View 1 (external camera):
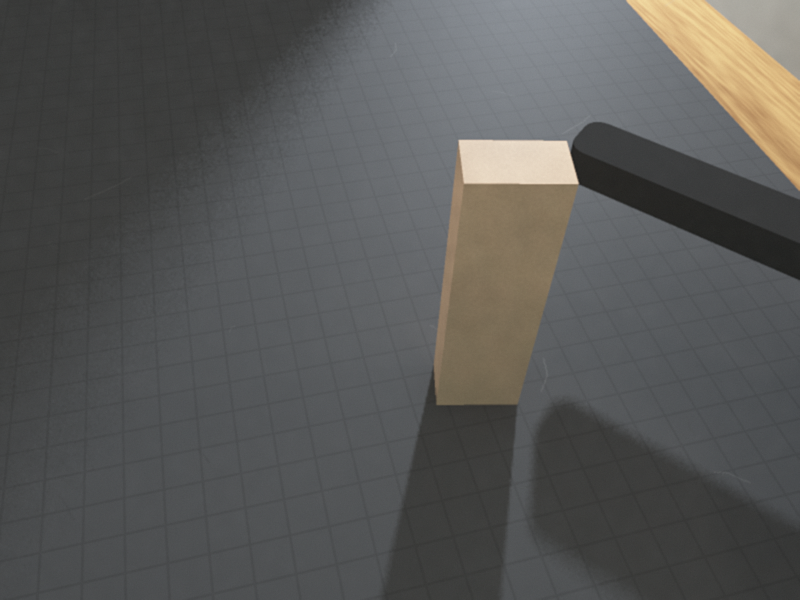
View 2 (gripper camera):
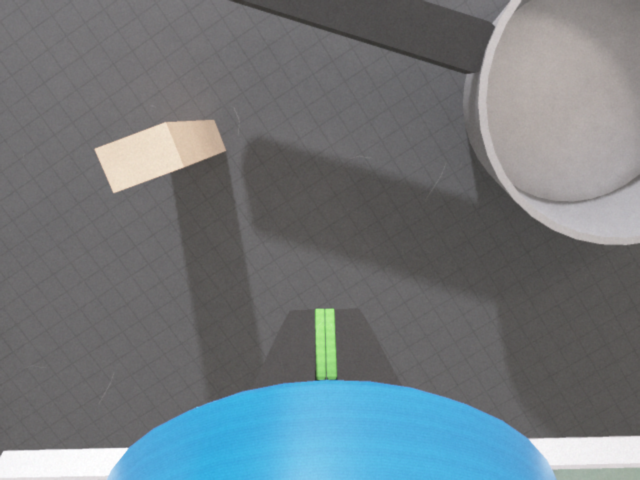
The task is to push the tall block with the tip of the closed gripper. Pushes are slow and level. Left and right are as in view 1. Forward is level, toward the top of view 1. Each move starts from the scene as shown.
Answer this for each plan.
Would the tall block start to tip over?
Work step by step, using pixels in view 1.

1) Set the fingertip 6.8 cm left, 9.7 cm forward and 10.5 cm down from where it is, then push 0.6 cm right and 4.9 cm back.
Center of mass: (492, 291)
Path: (454, 118) to (485, 225)
The push is 8.4 cm up, and the edge of the base is 1.0 cm past the center of mass.
Tipping takes table friction over about 0.1, and most tables have more.
Answer: Yes

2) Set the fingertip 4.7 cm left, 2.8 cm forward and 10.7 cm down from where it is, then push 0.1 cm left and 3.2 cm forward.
Center of mass: (492, 291)
Path: (550, 285) to (533, 203)
The push is 8.2 cm up, and the edge of the base is 1.0 cm past the center of mass.
Tipping takes table friction over about 0.1, and most tables have more.
Answer: Yes
